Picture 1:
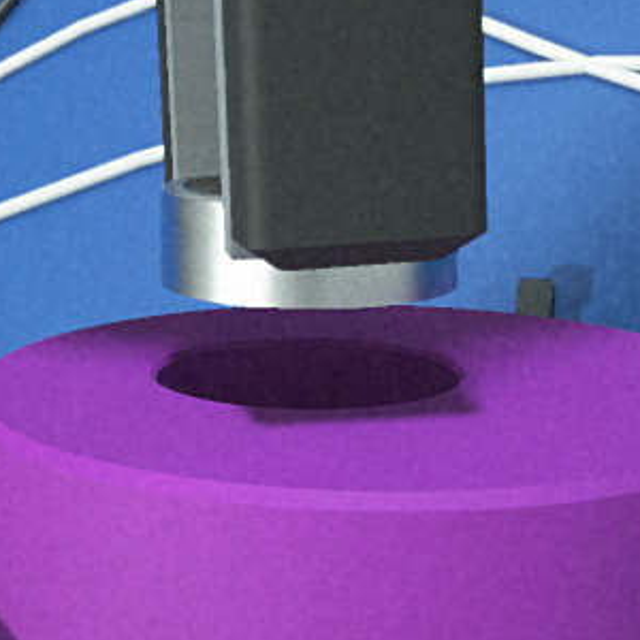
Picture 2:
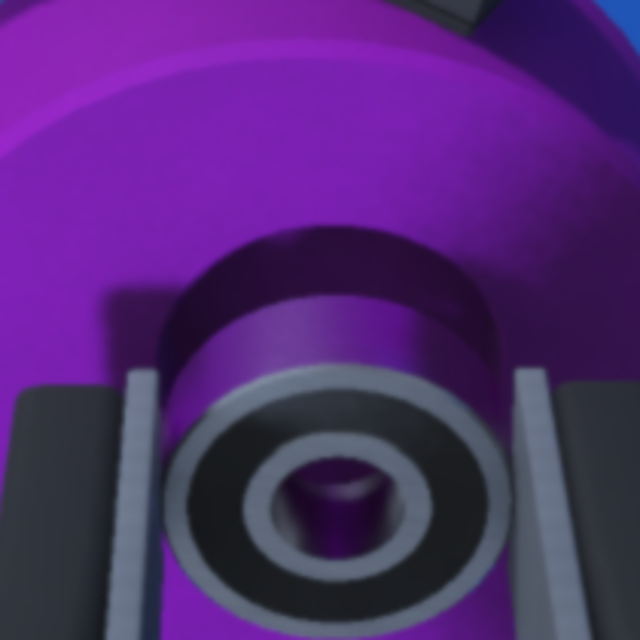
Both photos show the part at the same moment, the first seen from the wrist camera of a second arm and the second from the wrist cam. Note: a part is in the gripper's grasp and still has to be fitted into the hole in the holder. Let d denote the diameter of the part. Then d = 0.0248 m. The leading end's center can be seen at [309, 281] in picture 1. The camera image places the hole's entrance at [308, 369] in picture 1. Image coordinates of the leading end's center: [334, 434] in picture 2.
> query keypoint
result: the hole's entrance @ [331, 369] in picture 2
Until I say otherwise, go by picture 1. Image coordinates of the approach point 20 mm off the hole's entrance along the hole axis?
[311, 133]
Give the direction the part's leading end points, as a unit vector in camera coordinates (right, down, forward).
[-0.02, 0.99, 0.12]
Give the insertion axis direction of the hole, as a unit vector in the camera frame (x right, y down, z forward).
[-0.02, 0.99, 0.12]
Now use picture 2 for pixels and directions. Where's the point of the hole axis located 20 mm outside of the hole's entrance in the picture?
[339, 552]
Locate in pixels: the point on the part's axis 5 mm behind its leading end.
[336, 480]
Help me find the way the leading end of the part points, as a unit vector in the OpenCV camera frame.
[0.01, -0.47, 0.88]
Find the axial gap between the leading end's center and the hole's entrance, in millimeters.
7.6 mm
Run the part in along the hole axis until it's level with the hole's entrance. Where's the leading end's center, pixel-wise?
[331, 369]
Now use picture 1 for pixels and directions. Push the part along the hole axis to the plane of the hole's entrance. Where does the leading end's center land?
[308, 369]
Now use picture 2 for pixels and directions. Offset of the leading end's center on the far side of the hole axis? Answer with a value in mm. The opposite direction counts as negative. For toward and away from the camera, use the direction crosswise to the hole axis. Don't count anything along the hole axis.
0.0
